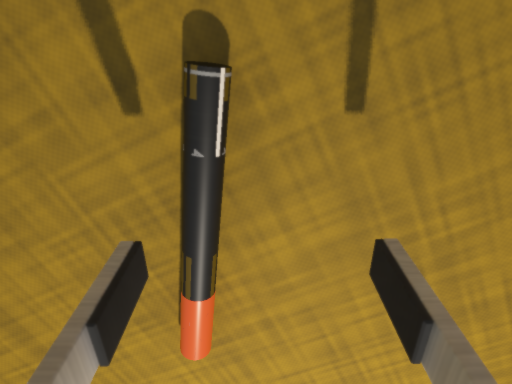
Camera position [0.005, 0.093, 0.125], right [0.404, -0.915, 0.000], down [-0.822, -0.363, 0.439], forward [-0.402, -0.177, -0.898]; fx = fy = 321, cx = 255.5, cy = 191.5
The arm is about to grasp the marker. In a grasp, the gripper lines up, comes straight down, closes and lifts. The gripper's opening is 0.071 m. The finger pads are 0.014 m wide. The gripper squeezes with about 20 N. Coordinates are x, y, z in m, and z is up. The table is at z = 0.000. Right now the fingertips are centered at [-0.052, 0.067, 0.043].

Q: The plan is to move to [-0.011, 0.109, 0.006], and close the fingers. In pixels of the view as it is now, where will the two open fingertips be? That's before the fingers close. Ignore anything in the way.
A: [92, 62] and [298, 60]

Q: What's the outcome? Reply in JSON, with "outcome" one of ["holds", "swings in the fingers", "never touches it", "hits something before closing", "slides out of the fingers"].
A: {"outcome": "holds"}

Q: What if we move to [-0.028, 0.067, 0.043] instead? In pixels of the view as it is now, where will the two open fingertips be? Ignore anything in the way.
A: [169, 193] and [420, 191]

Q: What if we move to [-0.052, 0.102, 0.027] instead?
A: [60, 195] and [268, 192]
